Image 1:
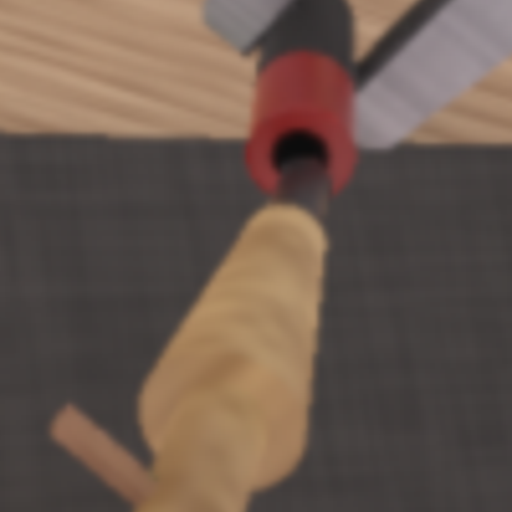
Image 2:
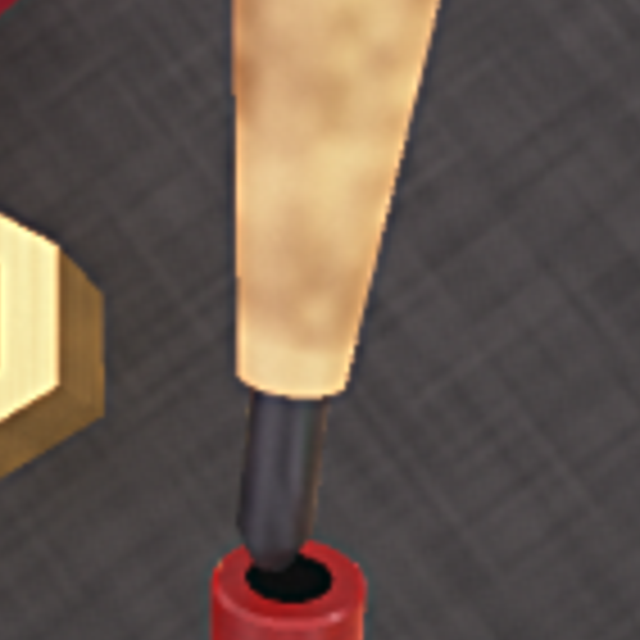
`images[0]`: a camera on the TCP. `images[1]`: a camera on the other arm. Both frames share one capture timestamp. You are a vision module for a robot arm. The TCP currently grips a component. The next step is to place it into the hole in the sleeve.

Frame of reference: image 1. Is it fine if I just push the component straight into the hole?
Not yet. Tilt the component's tail end 8° right and 5° towards the camera, pivoting on its leading end. Shift the component 0.0010 m left and 0.0007 m towards the camera. Then push it straight in.
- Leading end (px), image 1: (310, 169)
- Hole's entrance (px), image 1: (300, 156)
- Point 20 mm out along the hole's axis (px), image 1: (294, 251)
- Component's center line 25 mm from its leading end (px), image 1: (259, 313)
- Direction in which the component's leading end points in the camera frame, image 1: [0.27, -0.39, 0.88]
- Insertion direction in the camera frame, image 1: [0.13, -0.32, 0.94]
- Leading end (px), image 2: (270, 562)
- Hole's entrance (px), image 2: (289, 577)
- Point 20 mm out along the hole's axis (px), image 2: (303, 307)
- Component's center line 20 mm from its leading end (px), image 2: (303, 272)
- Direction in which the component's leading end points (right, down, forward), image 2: [-0.09, 0.95, 0.31]
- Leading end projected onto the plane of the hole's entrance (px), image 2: (270, 576)
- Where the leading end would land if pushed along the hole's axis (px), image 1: (310, 164)
